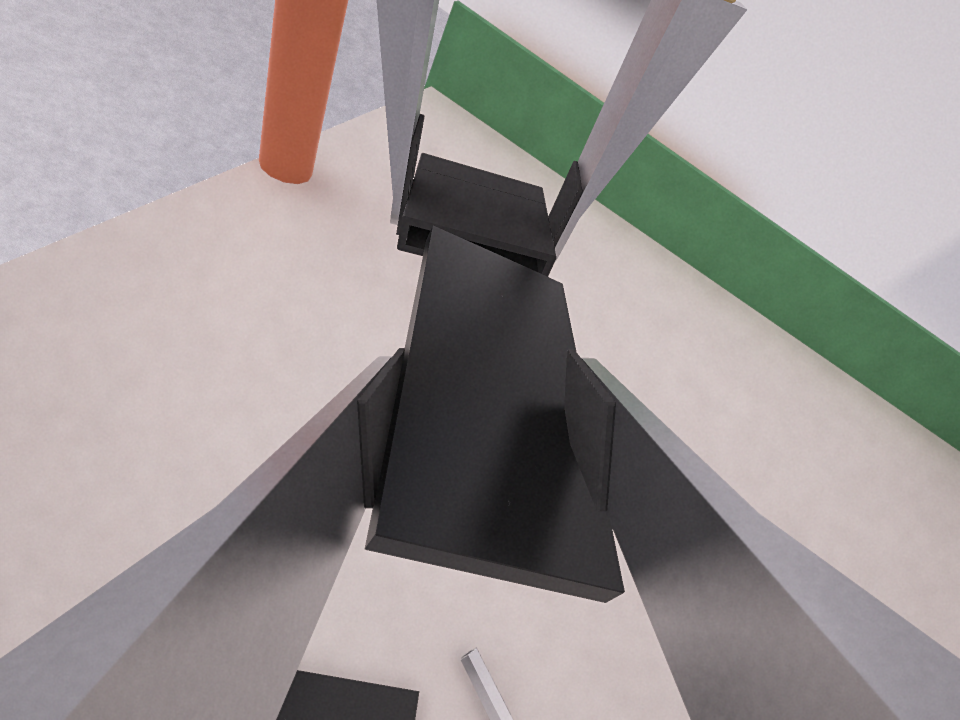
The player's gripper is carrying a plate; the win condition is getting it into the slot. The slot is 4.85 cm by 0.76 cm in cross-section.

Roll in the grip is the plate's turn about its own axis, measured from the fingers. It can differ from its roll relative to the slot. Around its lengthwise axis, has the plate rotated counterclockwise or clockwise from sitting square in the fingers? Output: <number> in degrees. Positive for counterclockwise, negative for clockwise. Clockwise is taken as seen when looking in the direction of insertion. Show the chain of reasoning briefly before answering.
Across its tip, its midline runs from [429, 232] to [558, 289]
Square in the fingers, that would run from [424, 262] to [569, 262]
So it's rolled about 26° clockwise
=> -26

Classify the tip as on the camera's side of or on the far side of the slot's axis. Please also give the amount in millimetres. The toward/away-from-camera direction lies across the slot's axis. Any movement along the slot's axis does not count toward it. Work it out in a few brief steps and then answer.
Tip at [496, 262], slot at [477, 253]
Gap along the axis ≈ 11.1 mm
Pushed straight in, it lands at [496, 245]
Its miss has a component of 8.0 px towards the camera
Scale that way ≈ 2.61 px/mm
Offset = 8.0 / 2.61 = 3.1 mm
=> 3.1 mm to the camera's side

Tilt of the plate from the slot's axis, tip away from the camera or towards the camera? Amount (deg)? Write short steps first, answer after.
If it were straight, the plate would be seen about 31° from end-on
It's seen about 31° from end-on
Its tail end leans 31 - 31 = 0°
=> 0 degrees

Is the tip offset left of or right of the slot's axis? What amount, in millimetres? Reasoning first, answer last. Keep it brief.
Tip at [496, 262], slot at [477, 253]
Gap along the axis ≈ 11.1 mm
Pushed straight in, it lands at [496, 245]
Its miss has a component of 19.2 px right
Scale that way ≈ 2.92 px/mm
Offset = 19.2 / 2.92 = 6.6 mm
=> 6.6 mm right

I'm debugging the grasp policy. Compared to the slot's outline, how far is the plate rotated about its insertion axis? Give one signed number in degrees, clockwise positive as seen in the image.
10°

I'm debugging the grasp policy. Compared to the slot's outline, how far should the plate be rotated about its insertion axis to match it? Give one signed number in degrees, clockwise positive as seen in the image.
-10°
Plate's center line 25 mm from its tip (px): [497, 309]
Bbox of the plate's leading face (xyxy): [426, 225, 562, 295]
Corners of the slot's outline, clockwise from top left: [409, 225], [547, 261], [539, 278], [405, 244]
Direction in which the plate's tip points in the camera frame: [0.02, -0.68, 0.73]
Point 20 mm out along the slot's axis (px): [475, 285]
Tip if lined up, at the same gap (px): [476, 270]
